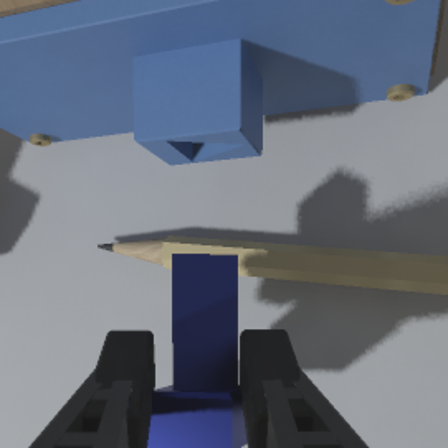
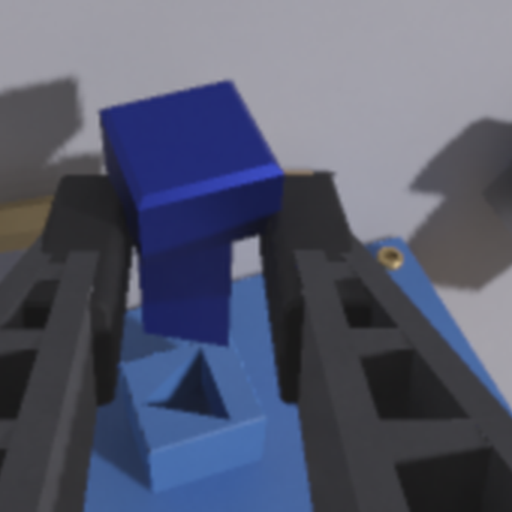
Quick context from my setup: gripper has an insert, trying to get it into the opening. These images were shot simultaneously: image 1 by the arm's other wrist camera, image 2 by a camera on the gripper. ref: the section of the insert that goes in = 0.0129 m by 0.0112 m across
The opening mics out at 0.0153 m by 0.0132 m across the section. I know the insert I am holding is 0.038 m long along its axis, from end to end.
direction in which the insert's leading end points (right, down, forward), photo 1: [-0.01, -1.00, -0.08]
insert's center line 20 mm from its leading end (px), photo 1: (201, 357)
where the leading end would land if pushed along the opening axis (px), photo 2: (191, 389)
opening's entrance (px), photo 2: (191, 389)

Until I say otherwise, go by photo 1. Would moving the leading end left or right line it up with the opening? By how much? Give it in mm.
0.2 mm right
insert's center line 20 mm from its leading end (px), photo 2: (189, 234)
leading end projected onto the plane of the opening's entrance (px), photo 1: (200, 149)
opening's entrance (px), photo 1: (201, 149)
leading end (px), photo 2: (190, 319)
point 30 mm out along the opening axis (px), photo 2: (189, 281)
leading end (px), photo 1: (201, 256)
